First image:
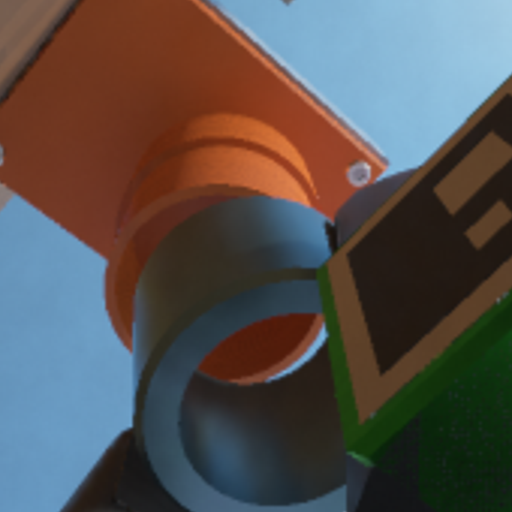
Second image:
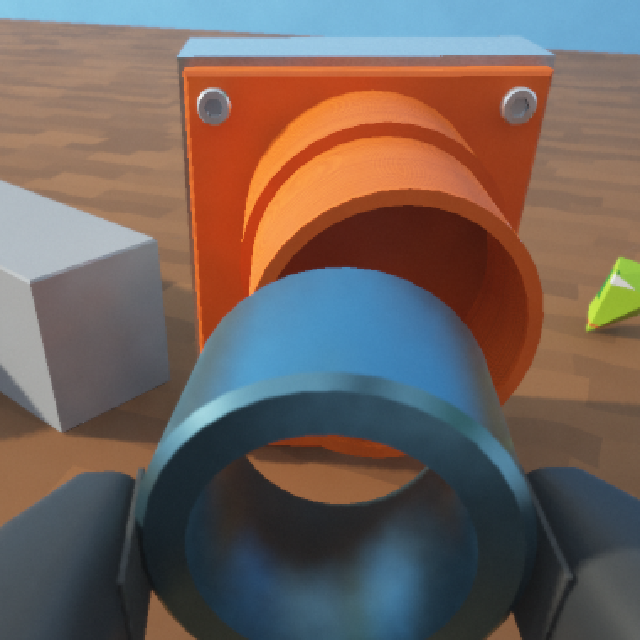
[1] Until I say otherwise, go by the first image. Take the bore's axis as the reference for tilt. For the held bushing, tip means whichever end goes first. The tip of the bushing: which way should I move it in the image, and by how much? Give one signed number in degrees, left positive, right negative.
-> -7°
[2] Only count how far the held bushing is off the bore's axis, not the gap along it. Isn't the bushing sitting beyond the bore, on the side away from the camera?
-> No
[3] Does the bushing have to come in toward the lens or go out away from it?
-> out
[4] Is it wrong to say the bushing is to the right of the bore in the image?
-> No
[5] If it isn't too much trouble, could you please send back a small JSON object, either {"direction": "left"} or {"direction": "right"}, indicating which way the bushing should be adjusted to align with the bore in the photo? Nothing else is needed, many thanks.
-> {"direction": "left"}
